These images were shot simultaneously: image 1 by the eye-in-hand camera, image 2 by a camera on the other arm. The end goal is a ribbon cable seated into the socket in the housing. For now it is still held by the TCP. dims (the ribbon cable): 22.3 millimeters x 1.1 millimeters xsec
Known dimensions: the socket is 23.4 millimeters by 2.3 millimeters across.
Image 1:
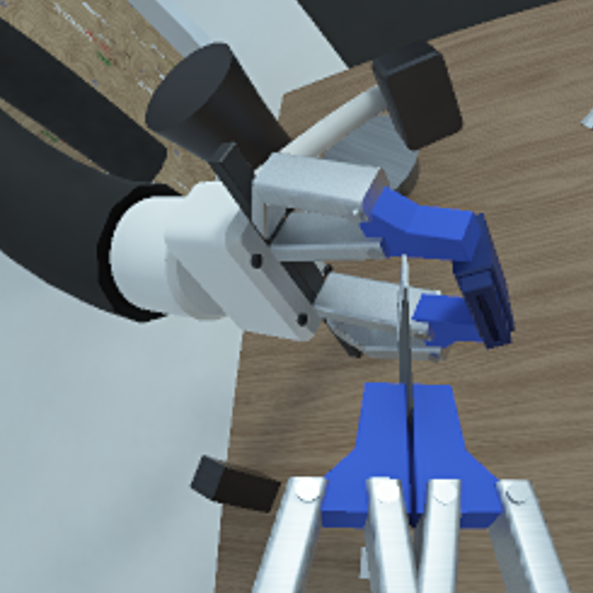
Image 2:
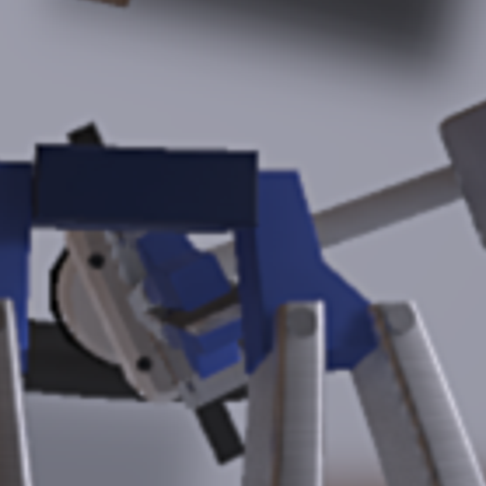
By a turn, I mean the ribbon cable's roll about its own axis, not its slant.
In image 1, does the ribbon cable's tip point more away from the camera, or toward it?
away
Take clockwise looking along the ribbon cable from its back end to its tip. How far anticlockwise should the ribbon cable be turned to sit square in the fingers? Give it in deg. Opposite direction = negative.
-3
